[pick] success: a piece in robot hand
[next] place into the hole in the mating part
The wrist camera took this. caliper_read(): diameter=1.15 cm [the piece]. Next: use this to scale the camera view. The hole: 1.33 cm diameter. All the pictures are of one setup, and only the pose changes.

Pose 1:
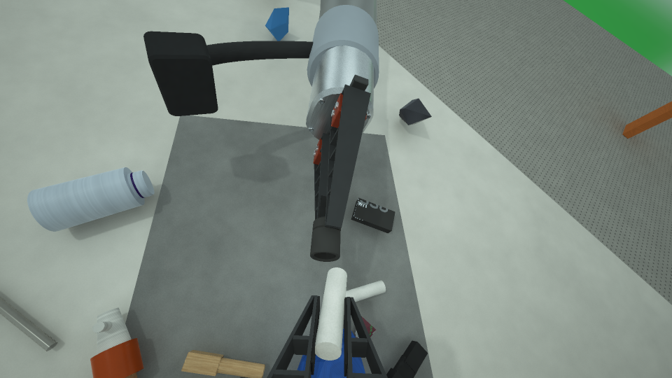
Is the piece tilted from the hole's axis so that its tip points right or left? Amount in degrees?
5° right

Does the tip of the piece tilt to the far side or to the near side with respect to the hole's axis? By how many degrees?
32° to the far side

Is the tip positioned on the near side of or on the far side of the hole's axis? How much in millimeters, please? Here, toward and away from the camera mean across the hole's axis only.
1.7 mm to the near side
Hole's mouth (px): (324,257)
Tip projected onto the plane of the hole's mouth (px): (337,256)
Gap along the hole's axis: 11.0 mm

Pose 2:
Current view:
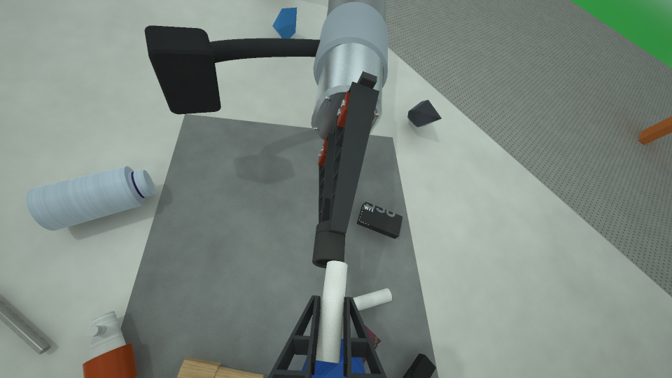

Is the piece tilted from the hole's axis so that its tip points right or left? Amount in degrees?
3° right

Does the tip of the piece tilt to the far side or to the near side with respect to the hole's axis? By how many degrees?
0°

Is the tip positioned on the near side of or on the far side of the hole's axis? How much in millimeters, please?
4.8 mm to the near side
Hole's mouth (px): (328,263)
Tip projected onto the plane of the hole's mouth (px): (337,261)
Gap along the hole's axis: 1.5 mm

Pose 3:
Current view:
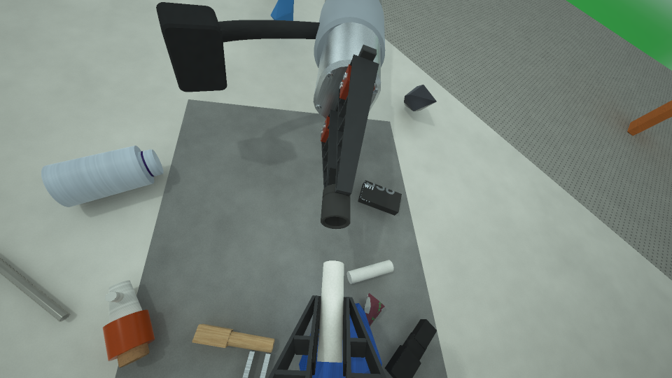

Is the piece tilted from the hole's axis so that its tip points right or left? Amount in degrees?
0°

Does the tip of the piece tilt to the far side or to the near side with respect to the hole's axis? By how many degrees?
0°

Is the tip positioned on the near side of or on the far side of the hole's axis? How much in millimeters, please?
0.0 mm
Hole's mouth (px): (335,222)
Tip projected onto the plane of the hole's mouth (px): (335,222)
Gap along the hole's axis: 25.7 mm

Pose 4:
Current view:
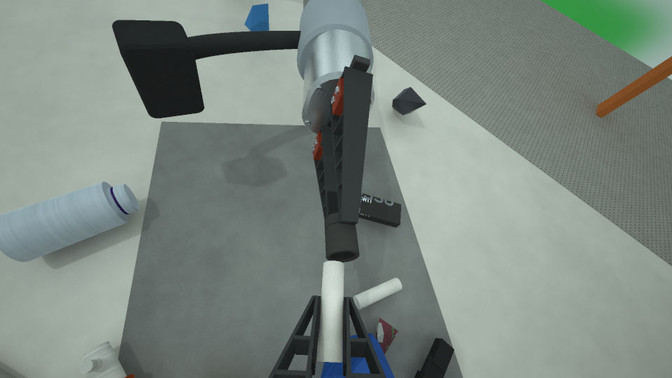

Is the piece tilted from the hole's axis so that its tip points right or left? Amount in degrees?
6° right

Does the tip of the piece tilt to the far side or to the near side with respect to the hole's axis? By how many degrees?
0°

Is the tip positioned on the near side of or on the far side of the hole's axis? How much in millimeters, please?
4.0 mm to the far side
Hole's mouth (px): (342,257)
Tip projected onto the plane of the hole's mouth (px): (333,260)
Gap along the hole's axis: 2.2 mm

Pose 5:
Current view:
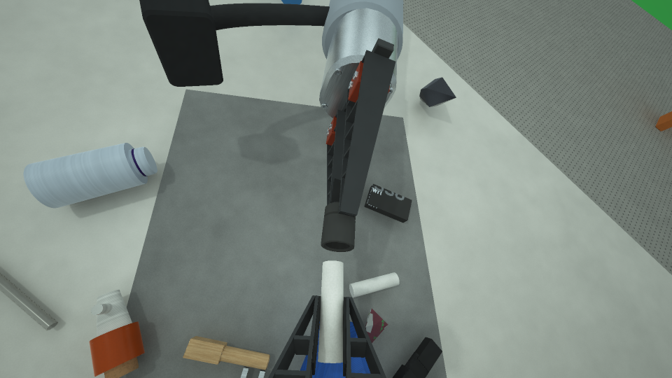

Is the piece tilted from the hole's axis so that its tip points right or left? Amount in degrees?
4° left

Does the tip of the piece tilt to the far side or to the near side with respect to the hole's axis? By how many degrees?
1° to the near side

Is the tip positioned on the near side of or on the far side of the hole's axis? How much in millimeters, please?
5.4 mm to the far side
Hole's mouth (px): (337,247)
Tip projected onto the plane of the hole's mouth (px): (334,249)
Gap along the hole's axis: 7.6 mm

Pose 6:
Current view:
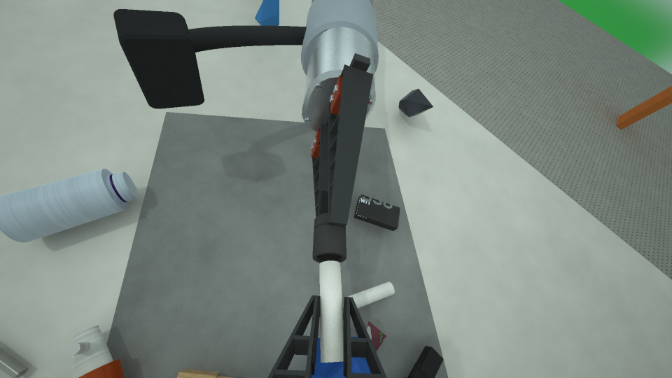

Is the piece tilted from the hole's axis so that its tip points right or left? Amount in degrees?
3° left

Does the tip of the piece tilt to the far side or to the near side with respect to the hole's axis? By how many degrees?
0°

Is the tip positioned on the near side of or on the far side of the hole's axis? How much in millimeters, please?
5.5 mm to the far side
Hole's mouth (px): (329,258)
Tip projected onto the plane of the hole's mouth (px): (329,262)
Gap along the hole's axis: 1.1 mm

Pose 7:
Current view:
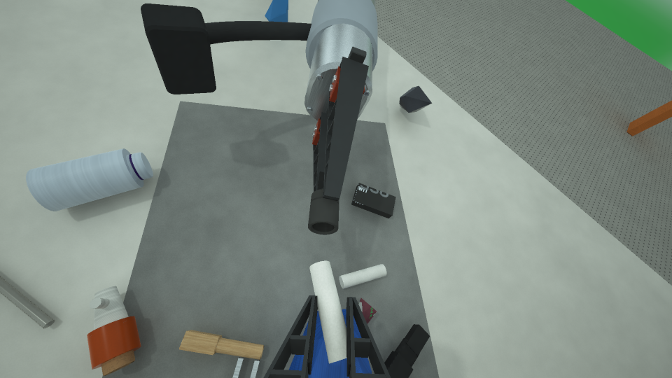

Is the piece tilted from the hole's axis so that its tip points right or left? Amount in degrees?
17° left

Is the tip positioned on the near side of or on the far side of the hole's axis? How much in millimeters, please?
0.5 mm to the far side
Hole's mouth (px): (323,228)
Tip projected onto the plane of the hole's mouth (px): (322,228)
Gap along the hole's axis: 22.0 mm

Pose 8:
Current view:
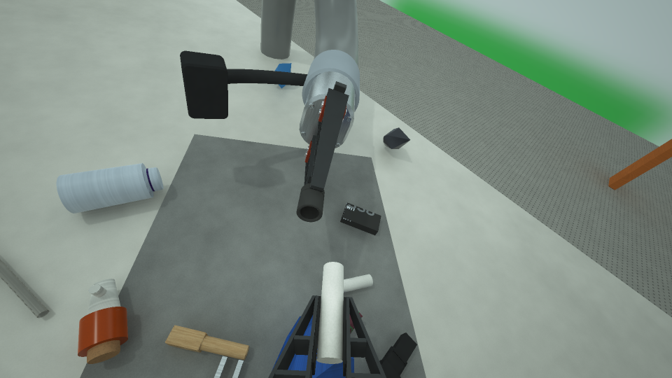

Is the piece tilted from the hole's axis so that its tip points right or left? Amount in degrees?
0°

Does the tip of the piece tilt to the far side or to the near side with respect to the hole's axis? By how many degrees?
2° to the near side

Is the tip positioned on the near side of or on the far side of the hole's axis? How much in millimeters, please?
3.6 mm to the near side
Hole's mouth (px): (309,213)
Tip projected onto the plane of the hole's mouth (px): (336,212)
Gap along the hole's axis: 42.1 mm
